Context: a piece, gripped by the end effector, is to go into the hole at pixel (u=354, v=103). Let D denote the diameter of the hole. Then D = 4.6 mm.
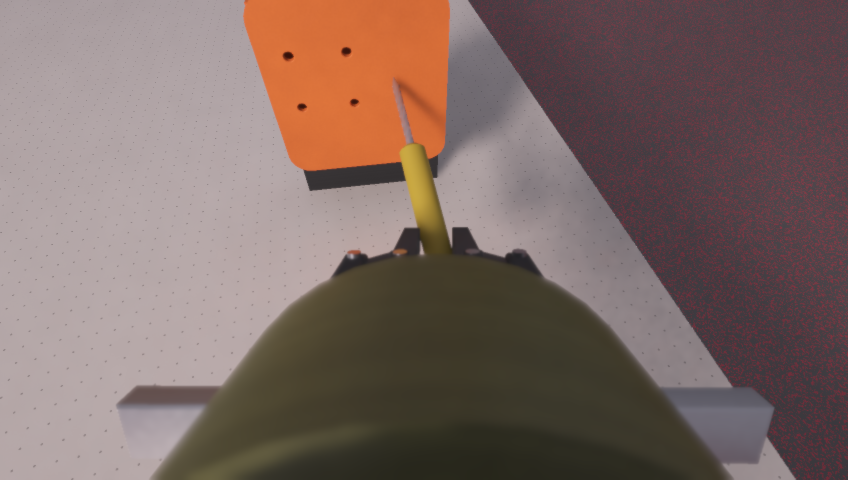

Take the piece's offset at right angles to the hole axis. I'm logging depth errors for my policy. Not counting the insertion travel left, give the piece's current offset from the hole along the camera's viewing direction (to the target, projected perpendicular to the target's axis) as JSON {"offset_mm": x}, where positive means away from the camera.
{"offset_mm": -12.1}

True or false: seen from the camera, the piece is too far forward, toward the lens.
True

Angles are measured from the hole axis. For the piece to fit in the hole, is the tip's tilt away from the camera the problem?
No

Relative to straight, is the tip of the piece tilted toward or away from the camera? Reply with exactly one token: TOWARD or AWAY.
TOWARD

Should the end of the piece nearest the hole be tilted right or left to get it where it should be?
right

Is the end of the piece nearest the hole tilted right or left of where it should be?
left

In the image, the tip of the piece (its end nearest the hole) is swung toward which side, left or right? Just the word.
left

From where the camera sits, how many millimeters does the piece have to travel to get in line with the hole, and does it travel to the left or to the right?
20.5 mm, to the left

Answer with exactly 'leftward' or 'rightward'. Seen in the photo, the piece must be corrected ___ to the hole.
leftward
